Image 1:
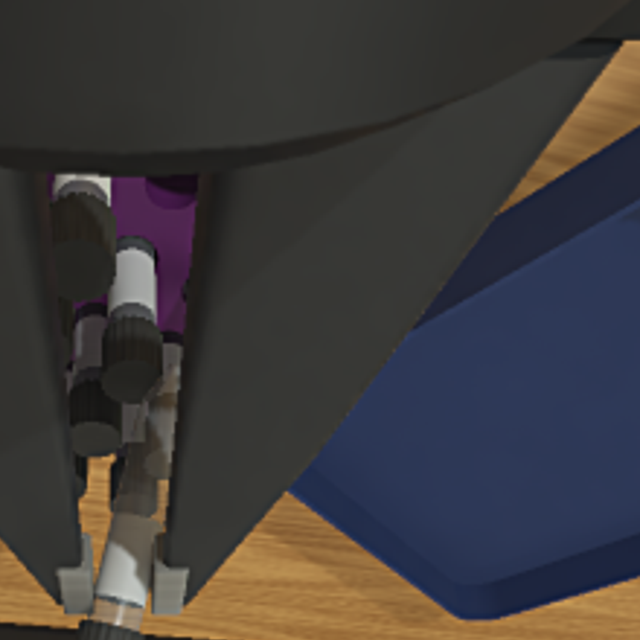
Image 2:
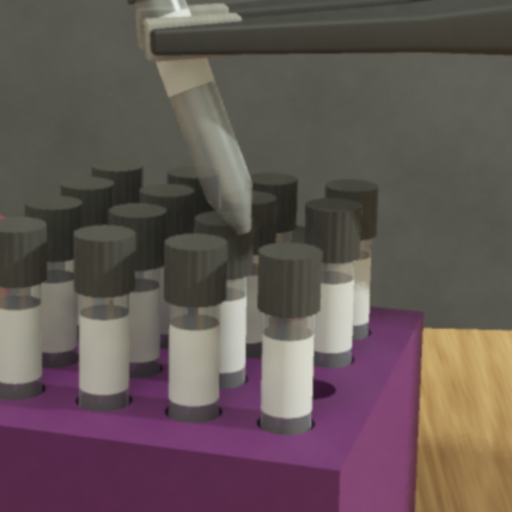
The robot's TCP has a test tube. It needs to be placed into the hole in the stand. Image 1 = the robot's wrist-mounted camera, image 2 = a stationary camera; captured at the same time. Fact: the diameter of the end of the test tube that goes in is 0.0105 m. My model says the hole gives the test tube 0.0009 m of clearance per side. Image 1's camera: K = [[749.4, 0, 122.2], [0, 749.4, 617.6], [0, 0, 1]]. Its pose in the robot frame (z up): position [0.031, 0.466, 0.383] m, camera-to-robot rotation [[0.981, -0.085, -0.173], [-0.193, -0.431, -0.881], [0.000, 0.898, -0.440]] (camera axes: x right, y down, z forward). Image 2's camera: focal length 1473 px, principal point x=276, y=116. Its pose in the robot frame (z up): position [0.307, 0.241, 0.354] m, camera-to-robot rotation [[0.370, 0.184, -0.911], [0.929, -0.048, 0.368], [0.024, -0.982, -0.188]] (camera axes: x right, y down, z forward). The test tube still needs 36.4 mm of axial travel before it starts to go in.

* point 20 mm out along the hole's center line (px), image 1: x=177, y=248
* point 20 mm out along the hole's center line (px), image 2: x=311, y=303
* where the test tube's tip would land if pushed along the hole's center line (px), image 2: x=241, y=392
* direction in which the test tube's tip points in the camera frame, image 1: [0.23, -0.97, 0.11]
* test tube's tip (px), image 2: x=244, y=232
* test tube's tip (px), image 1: x=174, y=368
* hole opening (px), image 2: x=308, y=389
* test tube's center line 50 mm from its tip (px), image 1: x=118, y=603

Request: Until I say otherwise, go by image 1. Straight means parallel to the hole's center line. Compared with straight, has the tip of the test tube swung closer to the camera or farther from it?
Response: closer

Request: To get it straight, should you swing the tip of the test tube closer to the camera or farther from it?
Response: farther
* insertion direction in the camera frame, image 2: [-0.02, 0.98, 0.19]
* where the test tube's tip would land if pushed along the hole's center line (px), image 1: x=169, y=247

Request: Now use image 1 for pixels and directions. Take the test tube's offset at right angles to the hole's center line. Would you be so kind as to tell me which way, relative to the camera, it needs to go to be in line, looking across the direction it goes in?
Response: Toward the camera

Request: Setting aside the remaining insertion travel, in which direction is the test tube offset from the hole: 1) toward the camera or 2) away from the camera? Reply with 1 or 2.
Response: 2
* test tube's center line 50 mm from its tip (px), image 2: x=164, y=15

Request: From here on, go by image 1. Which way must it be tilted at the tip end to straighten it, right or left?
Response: left

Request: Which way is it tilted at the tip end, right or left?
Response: right
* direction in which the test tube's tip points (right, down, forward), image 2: [0.34, 0.94, 0.01]
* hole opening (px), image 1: x=174, y=182

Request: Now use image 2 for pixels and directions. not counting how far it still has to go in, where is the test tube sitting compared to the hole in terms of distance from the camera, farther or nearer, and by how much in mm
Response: nearer, 2.9 mm

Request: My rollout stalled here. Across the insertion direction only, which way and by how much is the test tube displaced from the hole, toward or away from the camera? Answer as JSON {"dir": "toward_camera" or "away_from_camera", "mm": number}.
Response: {"dir": "toward_camera", "mm": 2.9}
